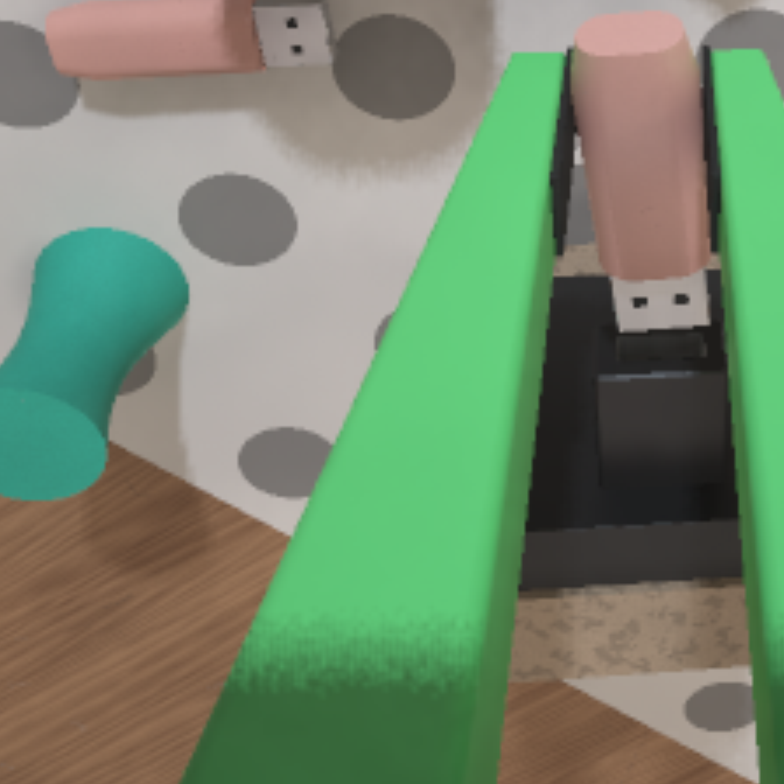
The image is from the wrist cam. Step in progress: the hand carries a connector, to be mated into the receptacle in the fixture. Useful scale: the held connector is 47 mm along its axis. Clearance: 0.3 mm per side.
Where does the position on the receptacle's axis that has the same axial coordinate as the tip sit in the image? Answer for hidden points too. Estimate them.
(659, 281)
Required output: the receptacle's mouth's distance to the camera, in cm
17.4 cm
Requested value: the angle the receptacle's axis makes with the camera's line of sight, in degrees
48 degrees
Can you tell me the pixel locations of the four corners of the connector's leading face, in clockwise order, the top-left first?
(618, 306), (708, 300), (710, 326), (618, 333)
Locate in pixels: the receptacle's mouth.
(660, 347)
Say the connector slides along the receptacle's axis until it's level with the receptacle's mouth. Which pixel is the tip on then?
(664, 382)
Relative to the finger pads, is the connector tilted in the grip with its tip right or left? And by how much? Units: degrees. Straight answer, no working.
Right, 4 degrees
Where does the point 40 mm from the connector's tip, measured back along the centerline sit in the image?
(635, 80)
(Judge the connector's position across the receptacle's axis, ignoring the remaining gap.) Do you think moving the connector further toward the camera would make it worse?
Yes
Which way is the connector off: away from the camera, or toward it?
toward
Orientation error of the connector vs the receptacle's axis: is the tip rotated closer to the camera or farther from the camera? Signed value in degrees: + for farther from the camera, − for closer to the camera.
+9
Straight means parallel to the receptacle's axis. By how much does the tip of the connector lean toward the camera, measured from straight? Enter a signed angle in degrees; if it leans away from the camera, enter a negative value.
-9°
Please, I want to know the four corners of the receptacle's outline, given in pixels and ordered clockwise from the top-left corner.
(615, 336), (703, 332), (705, 357), (615, 361)
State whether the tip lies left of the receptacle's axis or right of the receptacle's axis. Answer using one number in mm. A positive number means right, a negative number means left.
+0.6
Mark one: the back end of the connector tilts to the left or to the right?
left
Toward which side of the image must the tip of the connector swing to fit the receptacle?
Left
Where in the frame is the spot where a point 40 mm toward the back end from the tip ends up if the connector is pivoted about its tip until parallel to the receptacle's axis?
(661, 50)
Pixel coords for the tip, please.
(664, 316)
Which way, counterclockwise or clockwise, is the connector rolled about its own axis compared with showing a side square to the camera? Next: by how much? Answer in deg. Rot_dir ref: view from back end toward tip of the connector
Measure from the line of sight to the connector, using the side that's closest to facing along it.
Clockwise, 5 degrees
